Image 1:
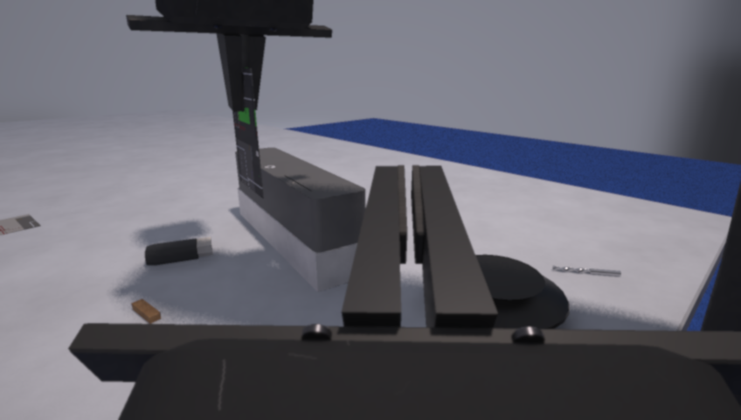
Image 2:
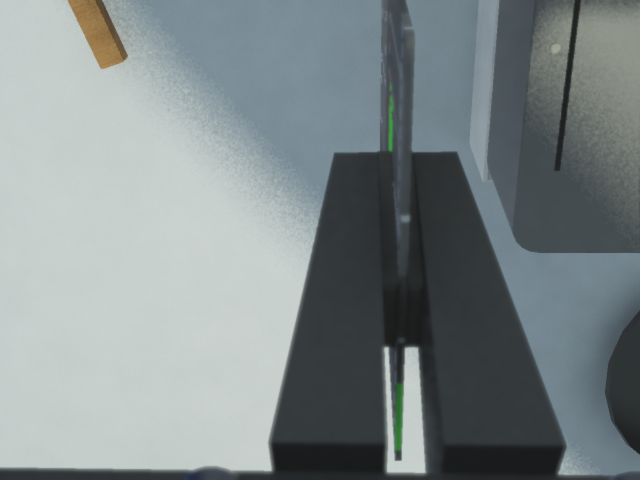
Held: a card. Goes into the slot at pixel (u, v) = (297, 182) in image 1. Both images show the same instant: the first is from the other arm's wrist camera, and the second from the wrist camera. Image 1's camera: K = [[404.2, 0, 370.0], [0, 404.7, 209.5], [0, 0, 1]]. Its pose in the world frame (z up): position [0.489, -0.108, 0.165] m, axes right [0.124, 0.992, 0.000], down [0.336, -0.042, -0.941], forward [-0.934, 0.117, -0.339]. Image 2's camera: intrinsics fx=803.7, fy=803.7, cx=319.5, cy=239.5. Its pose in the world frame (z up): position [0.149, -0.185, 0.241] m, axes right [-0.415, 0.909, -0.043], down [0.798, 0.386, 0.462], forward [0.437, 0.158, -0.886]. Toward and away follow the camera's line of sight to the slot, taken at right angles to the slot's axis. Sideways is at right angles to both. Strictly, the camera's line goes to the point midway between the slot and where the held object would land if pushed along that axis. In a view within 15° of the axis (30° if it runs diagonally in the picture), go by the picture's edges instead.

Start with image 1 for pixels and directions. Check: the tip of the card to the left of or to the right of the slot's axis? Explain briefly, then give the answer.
Leading end at (251, 189), slot at (297, 182)
Gap along the axis ≈ 1.8 mm
Pushed straight in, it lands at (251, 191)
Its miss has a component of 46.3 px left
Scale that way ≈ 1.31 px/mm
Offset = 46.3 / 1.31 = 35.3 mm
=> left

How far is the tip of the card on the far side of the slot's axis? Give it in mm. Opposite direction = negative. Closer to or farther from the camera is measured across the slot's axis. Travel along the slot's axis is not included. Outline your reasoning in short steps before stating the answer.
Image 1: leading end at (251, 189), slot at (297, 182)
Image 2: leading end at (383, 68), slot at (572, 47)
Let g be the gap along the axis, d the offset away from image 1's camera, and s the offset to the right in image 1
s ≈ -35.3 mm
In image 1 it looks -3.1 mm out along the axis: 0.96 g + 0.27 d + 0.01 s = -3.1
In image 2 it looks -29.3 mm across the axis (right is positive): 0.91 d + 0.42 s = -29.3
Solving: g = 1.6 mm, d = -15.9 mm
=> -15.9
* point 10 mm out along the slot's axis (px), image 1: (296, 170)
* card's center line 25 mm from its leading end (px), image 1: (247, 156)
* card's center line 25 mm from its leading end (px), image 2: (386, 106)
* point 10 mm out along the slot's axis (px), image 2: (584, 60)
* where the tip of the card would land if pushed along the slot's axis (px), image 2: (382, 66)

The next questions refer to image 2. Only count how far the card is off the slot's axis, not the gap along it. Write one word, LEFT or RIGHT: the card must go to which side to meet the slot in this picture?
RIGHT

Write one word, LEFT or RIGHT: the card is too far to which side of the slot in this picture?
LEFT
